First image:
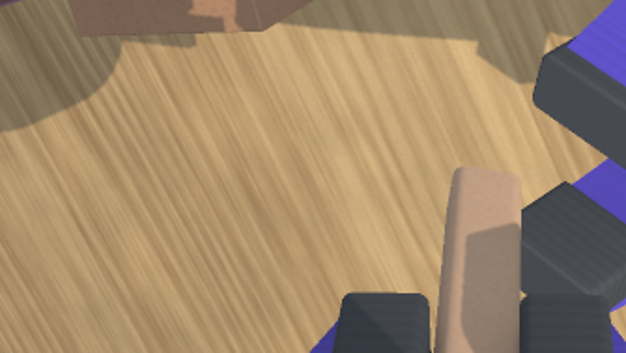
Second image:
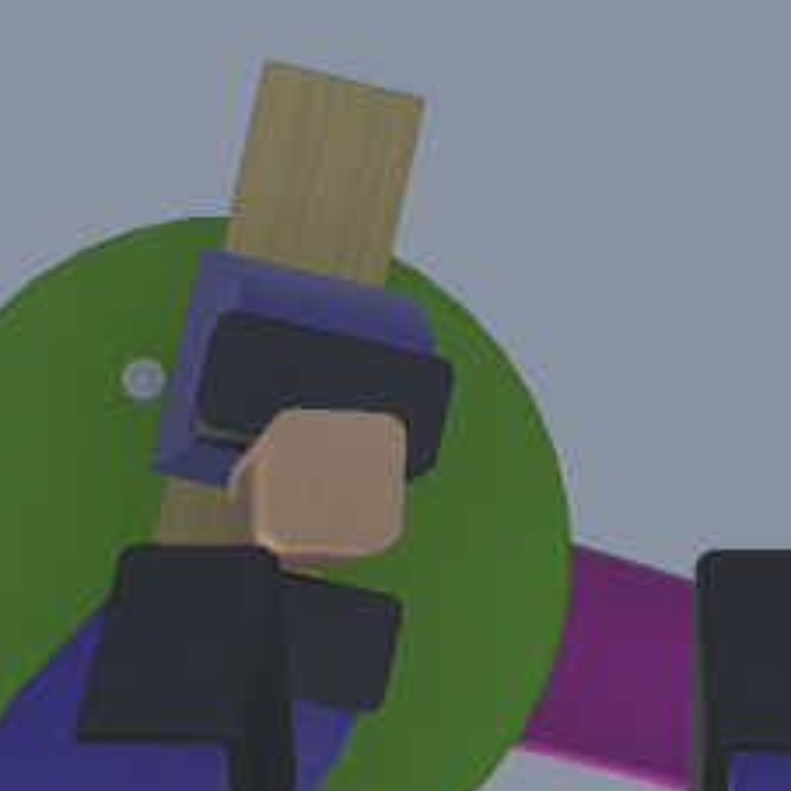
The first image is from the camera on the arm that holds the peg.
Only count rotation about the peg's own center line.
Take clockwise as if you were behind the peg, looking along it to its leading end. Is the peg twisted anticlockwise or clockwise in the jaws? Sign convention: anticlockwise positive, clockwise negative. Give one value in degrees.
-10
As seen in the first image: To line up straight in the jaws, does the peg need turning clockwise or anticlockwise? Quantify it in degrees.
10 degrees anticlockwise
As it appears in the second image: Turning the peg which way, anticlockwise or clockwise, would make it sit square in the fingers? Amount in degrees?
10 degrees clockwise
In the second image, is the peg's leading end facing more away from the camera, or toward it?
Toward
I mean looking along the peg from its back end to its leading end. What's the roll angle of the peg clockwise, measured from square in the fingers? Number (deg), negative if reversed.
10
